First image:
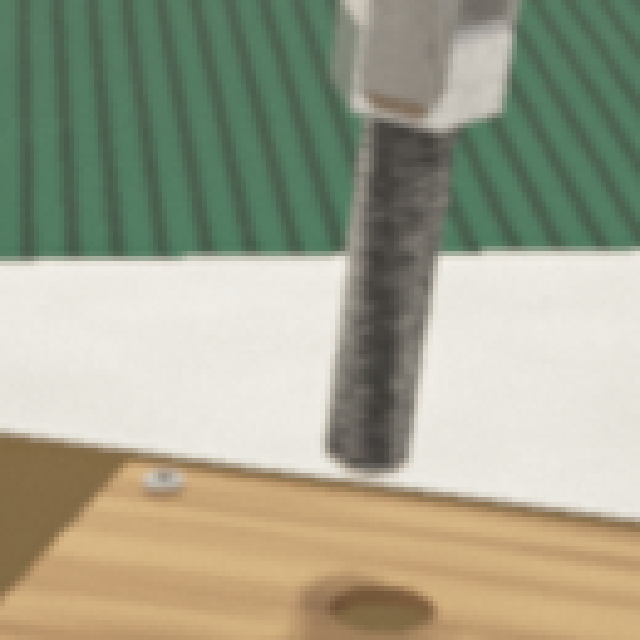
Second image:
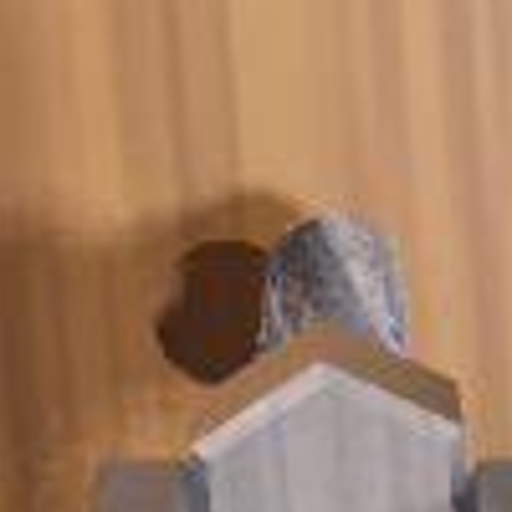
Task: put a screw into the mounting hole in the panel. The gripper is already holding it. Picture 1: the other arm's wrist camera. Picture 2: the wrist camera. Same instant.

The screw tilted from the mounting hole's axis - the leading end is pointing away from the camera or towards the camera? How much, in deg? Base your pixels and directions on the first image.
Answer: 6 deg away

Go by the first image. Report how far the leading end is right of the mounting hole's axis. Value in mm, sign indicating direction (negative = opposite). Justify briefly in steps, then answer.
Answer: Leading end at (365, 455), mounting hole at (382, 608)
Gap along the axis ≈ 11.4 mm
Pushed straight in, it lands at (362, 574)
Its miss has a component of 21.1 px left
Scale that way ≈ 11.5 px/mm
Offset = 21.1 / 11.5 = 1.8 mm
=> -1.8

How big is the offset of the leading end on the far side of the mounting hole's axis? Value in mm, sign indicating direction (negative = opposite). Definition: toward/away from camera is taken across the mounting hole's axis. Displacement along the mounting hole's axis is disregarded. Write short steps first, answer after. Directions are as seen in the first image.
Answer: Leading end at (365, 455), mounting hole at (382, 608)
Gap along the axis ≈ 11.4 mm
Pushed straight in, it lands at (362, 574)
Its miss has a component of 33.6 px away from the camera
Scale that way ≈ 5.04 px/mm
Offset = 33.6 / 5.04 = 6.7 mm
=> +6.7

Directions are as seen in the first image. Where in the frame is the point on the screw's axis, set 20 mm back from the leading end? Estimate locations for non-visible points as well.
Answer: (393, 247)

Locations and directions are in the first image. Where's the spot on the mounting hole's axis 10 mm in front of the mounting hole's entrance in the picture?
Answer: (385, 502)

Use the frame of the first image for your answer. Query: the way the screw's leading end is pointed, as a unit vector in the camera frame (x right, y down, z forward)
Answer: [-0.11, 0.86, 0.51]

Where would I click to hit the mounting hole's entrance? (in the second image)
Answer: (228, 315)

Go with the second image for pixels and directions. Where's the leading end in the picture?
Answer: (332, 276)

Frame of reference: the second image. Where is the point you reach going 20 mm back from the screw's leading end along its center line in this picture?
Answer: (332, 377)

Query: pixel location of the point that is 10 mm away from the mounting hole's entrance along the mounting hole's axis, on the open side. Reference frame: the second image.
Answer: (234, 341)

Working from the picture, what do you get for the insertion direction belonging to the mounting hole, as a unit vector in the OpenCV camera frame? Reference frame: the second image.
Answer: [-0.07, -0.23, 0.97]

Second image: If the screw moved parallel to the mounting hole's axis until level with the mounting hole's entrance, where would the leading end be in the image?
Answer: (319, 250)

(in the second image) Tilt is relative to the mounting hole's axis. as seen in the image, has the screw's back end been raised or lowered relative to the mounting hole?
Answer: it's been lowered.

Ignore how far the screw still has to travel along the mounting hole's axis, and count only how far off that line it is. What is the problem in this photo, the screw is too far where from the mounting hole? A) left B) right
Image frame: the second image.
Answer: B

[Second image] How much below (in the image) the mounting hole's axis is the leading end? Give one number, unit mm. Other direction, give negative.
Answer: -4.0

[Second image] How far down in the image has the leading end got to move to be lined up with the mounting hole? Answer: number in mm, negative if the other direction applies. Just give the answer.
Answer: +4.0

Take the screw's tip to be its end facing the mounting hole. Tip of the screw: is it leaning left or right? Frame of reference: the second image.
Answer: Right.

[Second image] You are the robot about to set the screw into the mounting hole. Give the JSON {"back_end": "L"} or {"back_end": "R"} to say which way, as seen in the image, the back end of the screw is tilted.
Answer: {"back_end": "L"}
